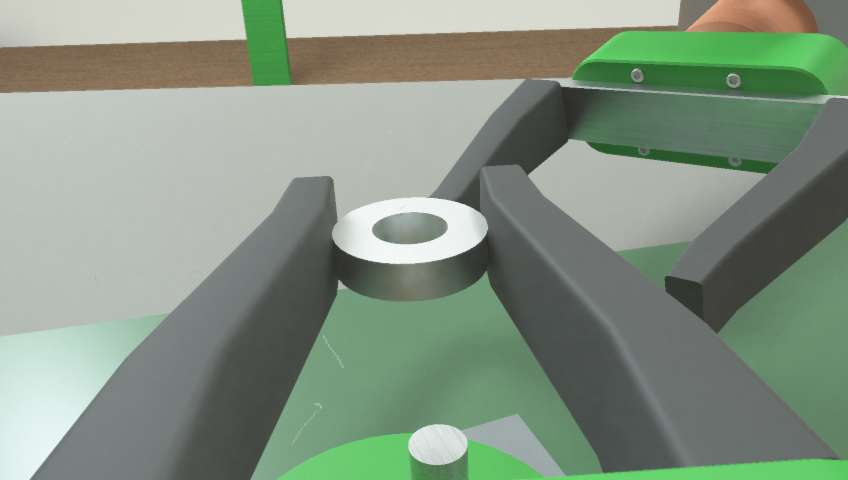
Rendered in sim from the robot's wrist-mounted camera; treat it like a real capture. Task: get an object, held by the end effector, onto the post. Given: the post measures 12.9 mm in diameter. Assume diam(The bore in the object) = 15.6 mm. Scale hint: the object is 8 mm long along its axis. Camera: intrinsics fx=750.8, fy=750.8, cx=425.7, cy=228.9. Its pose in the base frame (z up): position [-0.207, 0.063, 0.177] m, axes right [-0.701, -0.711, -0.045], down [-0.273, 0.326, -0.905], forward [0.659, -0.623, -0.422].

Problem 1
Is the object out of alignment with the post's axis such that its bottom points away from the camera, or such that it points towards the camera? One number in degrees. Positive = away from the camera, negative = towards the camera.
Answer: 0.0

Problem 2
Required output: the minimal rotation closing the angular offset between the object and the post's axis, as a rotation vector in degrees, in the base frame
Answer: [0, 0, 0]

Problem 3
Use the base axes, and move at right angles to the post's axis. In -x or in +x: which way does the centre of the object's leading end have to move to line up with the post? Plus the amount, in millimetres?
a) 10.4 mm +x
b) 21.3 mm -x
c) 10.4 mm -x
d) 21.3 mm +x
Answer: c

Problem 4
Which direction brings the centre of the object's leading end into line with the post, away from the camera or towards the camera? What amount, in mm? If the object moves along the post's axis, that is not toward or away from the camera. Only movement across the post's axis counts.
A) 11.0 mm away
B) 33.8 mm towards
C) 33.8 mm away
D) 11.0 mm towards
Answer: D

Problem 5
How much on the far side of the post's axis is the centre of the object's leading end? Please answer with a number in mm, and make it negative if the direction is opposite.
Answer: 11.0

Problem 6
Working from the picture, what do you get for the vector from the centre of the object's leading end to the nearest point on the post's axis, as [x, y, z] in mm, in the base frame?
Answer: [-10.4, 5.0, 0.0]

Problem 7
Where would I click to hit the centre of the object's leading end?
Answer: (412, 264)

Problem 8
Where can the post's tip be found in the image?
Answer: (437, 443)

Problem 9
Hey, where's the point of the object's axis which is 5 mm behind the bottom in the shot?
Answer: (410, 242)

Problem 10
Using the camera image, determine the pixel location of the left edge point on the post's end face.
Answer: (408, 445)

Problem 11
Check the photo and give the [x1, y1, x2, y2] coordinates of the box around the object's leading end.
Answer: [336, 231, 487, 302]

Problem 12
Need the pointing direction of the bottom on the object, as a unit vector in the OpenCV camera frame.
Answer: [0.04, 0.91, 0.42]

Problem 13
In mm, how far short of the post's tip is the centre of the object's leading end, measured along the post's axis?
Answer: 38.3 mm

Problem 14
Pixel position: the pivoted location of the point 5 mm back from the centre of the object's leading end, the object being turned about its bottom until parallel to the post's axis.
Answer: (410, 242)

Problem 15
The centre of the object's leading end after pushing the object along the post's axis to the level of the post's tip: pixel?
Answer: (420, 412)
